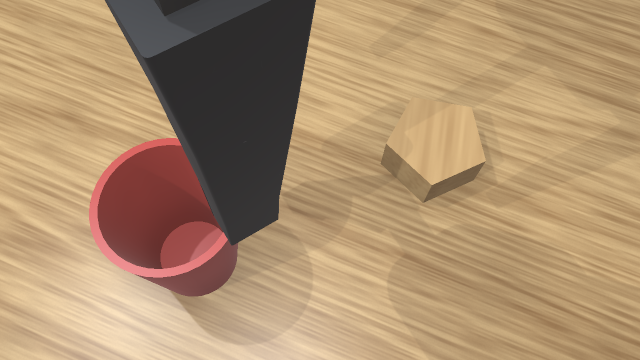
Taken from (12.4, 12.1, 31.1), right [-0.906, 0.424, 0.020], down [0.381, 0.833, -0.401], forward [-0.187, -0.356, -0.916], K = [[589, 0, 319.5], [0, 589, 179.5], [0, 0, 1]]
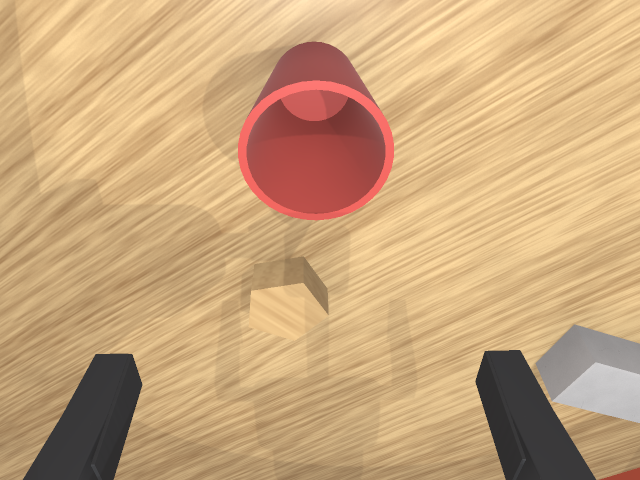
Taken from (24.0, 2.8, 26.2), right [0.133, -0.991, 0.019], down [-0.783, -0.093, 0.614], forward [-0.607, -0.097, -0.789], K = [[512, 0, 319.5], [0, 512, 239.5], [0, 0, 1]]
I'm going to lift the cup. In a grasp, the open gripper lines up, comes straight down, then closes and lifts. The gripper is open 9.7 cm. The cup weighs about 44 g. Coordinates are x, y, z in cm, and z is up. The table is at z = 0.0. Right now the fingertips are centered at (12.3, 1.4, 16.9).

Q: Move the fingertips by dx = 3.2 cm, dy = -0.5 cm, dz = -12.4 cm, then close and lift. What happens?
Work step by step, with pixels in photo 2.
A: Open fingertips: (217, 93) and (438, 93)
Their height above the table: 4.5 cm
Way in: clear.
The fingers overlap it by 3.3 cm from their tips.
Width at the pads: 5.9 cm
Once gripped, the pads press on it about 20° from head-on.
Weight: about 44 g
Center of mass: (315, 114), 1.4 cm horizontally from the middle of where it's gripped
The pads can hold that.
Answer: It's held firmly, and lifts cleanly.
